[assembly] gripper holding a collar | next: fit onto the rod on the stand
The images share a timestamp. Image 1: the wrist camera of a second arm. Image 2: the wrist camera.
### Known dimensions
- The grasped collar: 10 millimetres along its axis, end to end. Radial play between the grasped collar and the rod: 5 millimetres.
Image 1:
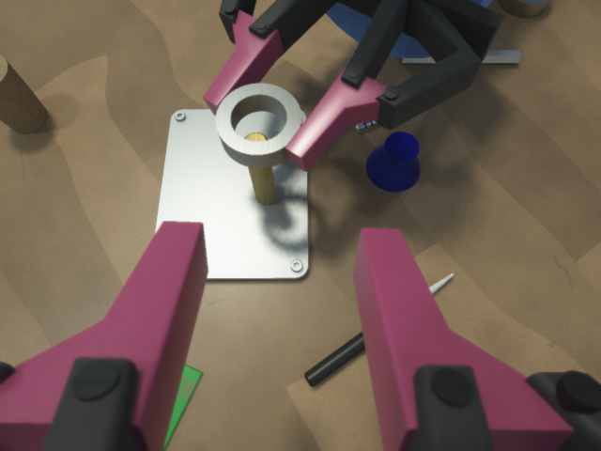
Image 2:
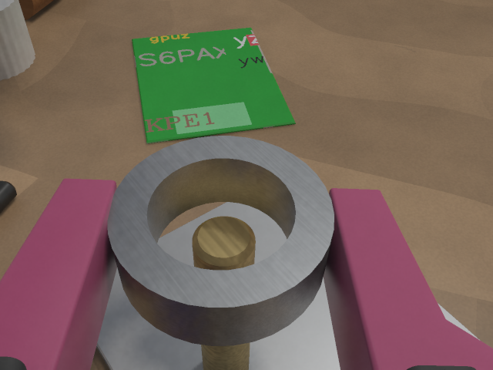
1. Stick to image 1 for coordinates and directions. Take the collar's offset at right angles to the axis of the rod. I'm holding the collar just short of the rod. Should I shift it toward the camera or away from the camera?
I should shift it toward the camera.
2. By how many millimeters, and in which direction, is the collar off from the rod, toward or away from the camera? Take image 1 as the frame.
2.6 mm away from the camera
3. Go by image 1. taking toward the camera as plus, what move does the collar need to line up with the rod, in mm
+2.6 mm
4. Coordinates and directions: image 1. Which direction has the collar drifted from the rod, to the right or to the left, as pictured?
It has drifted to the right.
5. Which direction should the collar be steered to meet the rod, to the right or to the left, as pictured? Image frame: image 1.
It should be steered to the left.
